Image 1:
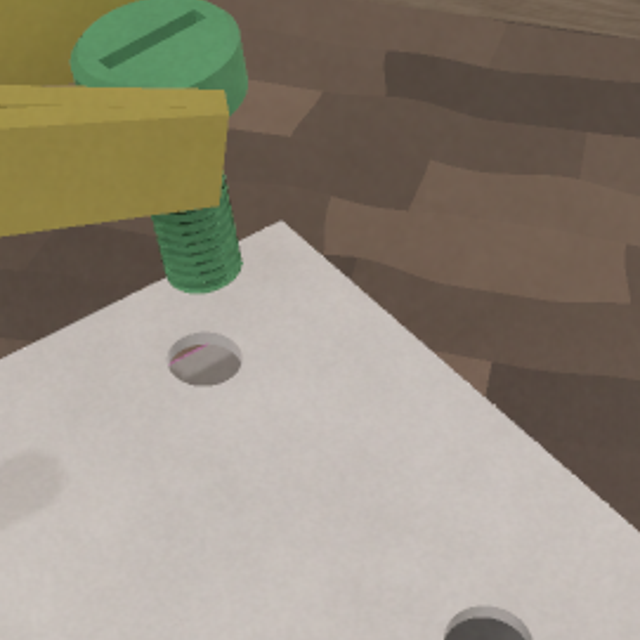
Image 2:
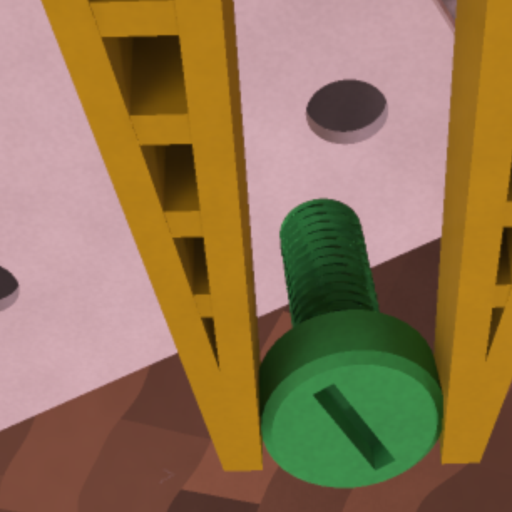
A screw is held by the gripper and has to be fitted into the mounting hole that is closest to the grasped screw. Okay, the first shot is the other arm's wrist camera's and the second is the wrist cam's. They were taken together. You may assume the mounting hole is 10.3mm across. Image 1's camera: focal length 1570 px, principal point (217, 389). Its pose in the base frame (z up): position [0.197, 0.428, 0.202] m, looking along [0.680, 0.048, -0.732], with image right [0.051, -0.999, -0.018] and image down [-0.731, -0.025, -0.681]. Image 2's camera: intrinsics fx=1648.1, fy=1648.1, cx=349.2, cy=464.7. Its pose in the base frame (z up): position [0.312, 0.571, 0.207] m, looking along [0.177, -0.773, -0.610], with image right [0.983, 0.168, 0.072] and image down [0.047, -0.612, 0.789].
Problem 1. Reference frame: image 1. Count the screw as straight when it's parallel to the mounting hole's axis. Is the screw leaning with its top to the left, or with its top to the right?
Top to the left

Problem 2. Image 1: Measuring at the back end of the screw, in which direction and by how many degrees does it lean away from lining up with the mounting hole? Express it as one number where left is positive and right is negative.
+8°

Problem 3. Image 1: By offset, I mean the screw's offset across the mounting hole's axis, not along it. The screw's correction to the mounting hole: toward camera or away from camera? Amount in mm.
Away from camera, 4.6 mm.

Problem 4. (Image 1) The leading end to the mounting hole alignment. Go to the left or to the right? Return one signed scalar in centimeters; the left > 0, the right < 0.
0.04

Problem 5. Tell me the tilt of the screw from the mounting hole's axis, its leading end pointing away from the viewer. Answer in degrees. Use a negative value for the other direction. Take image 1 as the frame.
-2

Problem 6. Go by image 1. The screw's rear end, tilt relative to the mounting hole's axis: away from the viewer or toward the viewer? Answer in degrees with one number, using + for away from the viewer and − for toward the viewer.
2
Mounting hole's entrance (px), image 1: (204, 358)
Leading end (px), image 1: (204, 269)
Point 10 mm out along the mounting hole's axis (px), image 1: (202, 305)
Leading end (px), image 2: (320, 231)
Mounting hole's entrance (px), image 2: (347, 112)
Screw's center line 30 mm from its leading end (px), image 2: (350, 403)
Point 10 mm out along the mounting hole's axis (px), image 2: (353, 167)
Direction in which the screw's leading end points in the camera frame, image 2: [-0.12, -0.69, 0.71]
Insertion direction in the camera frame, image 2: [-0.07, -0.79, 0.61]
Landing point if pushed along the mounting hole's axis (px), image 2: (310, 113)
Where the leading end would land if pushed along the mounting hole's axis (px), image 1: (208, 383)

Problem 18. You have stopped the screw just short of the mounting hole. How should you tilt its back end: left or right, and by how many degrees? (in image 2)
Left, 3°
